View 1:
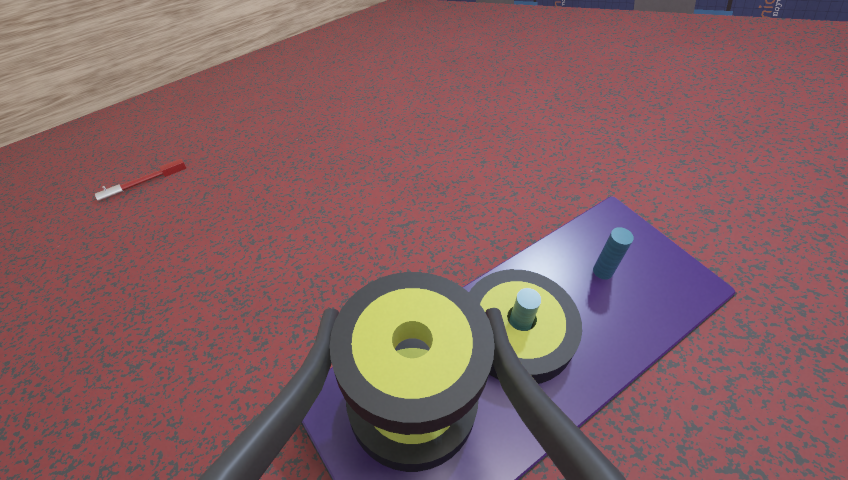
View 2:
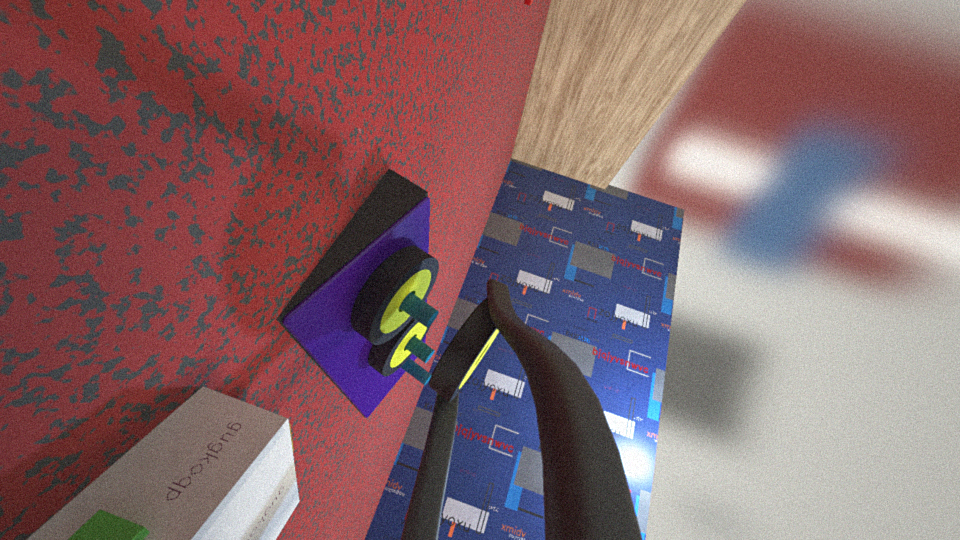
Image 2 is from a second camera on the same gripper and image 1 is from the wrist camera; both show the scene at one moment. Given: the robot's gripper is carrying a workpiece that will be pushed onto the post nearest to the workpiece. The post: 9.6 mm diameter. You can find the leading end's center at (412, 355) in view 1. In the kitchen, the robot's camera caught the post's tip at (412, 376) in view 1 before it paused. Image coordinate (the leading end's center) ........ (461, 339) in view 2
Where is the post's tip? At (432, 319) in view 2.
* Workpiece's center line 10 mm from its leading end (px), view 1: (412, 341)
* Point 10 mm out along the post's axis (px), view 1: (412, 364)
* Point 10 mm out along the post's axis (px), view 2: (449, 331)
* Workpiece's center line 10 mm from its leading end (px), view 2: (479, 352)
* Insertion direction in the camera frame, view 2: [-0.82, -0.53, 0.19]
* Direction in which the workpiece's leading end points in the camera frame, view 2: [-0.82, -0.53, 0.19]
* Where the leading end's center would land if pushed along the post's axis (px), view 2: (432, 319)
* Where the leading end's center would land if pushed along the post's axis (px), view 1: (412, 376)
